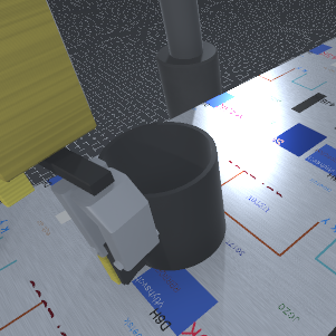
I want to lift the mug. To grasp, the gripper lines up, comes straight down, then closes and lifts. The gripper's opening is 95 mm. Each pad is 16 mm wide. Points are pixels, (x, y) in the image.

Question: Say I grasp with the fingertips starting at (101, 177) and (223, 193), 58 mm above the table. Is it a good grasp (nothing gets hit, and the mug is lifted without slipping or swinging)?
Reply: Yes.
